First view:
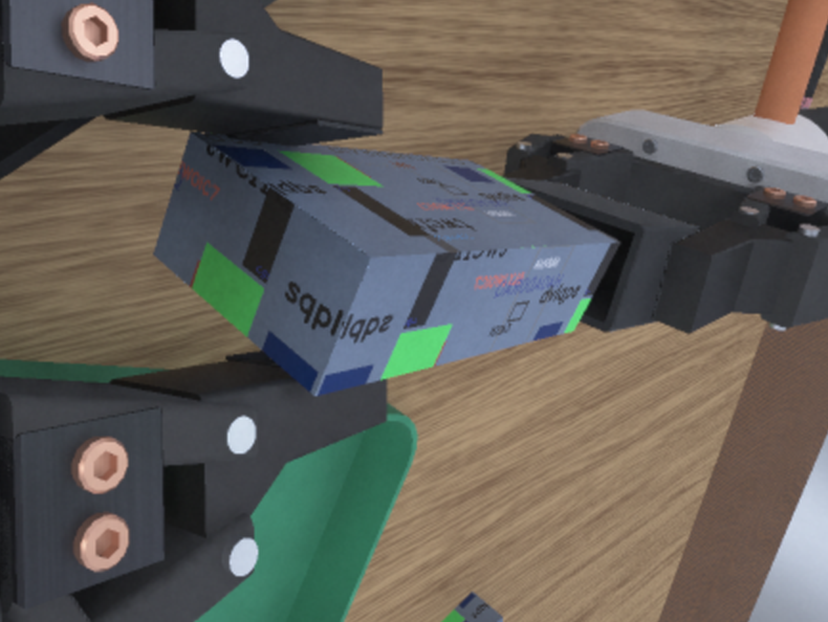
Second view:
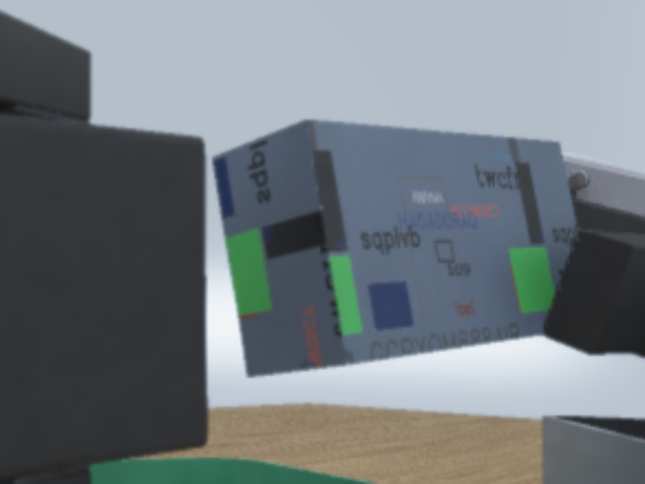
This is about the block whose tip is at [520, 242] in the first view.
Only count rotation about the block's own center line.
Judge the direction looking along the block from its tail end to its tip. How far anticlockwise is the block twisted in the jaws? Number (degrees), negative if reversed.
-29

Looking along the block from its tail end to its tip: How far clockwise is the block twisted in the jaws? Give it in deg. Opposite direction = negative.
29

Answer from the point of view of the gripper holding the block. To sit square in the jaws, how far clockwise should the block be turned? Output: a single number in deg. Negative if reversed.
-29

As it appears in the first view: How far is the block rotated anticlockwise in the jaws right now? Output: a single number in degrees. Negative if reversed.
-29
